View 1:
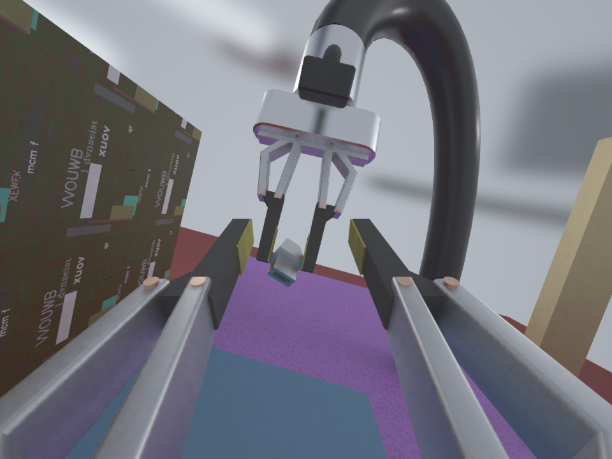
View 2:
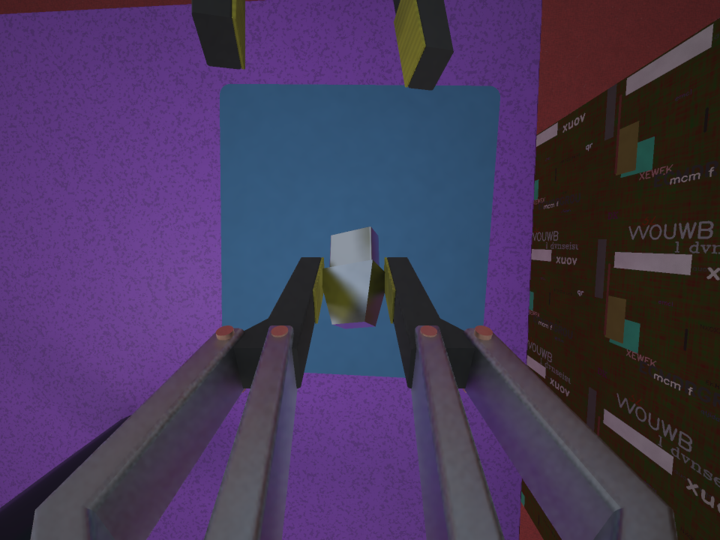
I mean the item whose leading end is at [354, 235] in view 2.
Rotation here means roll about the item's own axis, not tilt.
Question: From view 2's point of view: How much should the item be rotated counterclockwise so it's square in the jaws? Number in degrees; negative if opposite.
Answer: -25
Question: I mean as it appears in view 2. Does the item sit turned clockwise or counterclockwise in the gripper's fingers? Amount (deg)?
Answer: counterclockwise, 25°
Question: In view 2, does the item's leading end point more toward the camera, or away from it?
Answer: away
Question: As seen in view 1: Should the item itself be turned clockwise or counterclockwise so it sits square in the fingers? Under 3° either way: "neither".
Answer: counterclockwise
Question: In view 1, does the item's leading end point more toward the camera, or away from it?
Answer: toward
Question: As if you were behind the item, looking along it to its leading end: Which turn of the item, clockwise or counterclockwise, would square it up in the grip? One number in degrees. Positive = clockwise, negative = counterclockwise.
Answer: 25
